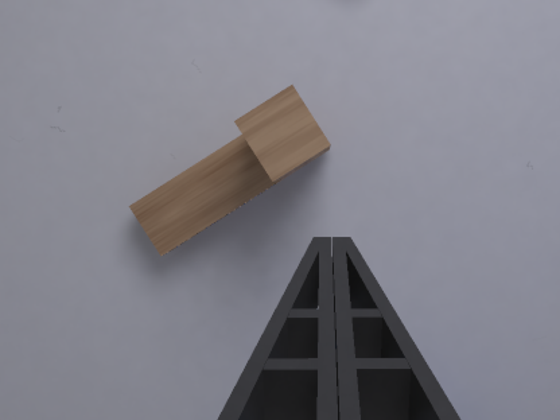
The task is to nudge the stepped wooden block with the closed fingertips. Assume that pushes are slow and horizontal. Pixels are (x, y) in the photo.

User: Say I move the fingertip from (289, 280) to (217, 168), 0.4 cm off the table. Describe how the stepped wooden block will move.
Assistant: It slides, and turns clockwise by about 35° (seen from above).
